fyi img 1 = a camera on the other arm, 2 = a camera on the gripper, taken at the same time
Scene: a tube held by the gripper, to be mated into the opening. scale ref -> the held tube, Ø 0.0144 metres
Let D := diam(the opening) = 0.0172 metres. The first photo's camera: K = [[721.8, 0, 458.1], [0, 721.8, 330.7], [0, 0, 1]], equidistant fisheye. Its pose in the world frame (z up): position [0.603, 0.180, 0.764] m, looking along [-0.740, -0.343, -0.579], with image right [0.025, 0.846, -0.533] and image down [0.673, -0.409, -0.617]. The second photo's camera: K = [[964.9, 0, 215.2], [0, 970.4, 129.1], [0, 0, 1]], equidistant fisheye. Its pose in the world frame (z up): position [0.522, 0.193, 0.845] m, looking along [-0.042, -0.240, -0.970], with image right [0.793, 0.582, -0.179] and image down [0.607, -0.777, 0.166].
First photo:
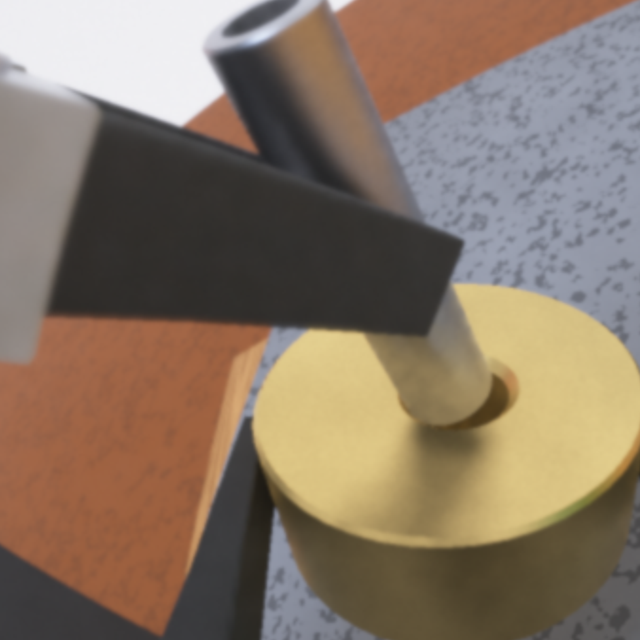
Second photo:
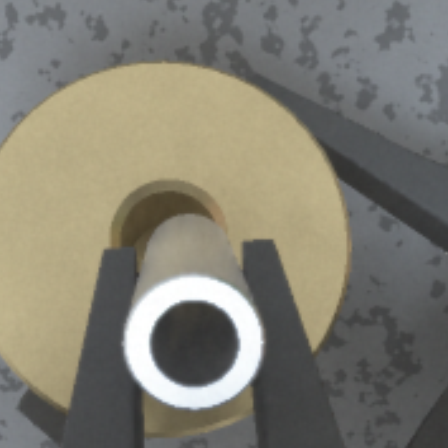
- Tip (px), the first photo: (447, 387)
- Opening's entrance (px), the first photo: (458, 388)
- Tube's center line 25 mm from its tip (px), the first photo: (390, 276)
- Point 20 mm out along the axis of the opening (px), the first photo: (451, 287)
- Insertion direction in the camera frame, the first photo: [0.05, 0.82, 0.57]
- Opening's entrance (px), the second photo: (168, 236)
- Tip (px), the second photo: (189, 257)
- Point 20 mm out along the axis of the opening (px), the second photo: (166, 209)
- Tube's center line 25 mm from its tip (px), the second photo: (190, 281)
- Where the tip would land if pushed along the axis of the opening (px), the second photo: (189, 262)
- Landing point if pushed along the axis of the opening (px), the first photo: (449, 410)
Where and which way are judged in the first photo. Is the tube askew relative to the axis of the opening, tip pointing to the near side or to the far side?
Far side
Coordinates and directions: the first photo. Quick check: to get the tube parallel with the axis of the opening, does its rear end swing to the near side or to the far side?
Far side
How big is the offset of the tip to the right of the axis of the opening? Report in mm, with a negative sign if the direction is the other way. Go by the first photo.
-1.7
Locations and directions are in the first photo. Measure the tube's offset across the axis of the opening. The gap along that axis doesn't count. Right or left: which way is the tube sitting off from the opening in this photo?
left
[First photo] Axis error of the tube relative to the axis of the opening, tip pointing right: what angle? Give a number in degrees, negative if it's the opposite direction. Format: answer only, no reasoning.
15
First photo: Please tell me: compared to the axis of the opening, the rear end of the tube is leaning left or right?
Left
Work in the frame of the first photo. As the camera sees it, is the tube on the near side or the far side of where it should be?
the near side
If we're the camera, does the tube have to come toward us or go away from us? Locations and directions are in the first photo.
away from us
